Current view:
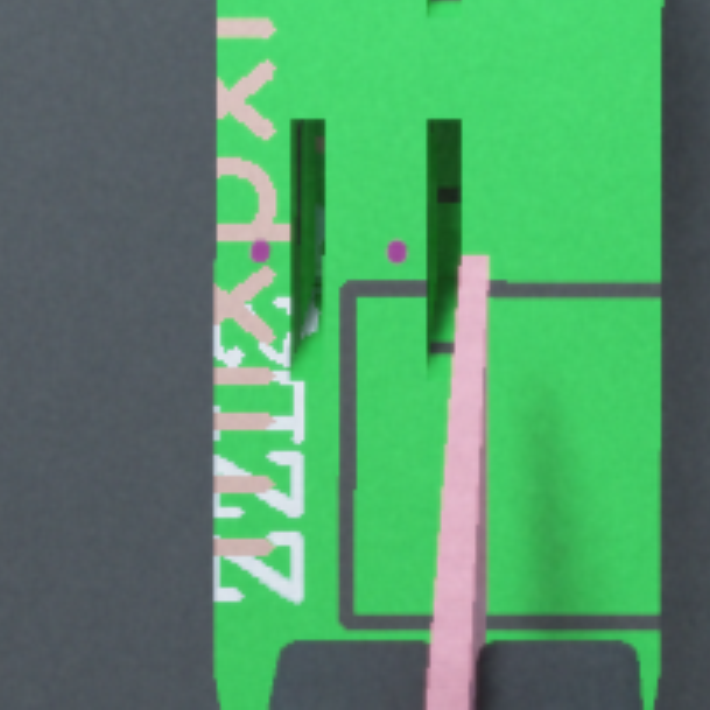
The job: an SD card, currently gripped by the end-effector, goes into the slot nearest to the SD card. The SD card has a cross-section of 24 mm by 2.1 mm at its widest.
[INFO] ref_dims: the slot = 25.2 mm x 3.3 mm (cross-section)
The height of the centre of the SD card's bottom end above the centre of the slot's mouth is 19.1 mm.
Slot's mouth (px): (443, 250)
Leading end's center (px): (475, 406)
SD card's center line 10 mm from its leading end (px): (468, 540)
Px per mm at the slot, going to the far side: 10.4
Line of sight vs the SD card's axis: 42°
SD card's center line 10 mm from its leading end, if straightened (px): (468, 540)
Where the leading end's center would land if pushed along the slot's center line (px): (484, 225)
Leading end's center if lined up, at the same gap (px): (424, 436)

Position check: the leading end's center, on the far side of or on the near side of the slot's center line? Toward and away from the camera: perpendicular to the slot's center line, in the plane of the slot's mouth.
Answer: Near side

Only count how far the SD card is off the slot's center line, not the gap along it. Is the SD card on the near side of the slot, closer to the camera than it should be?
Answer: Yes

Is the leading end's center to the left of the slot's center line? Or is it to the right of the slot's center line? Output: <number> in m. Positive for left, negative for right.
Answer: -0.0037

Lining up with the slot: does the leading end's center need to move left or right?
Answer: Left
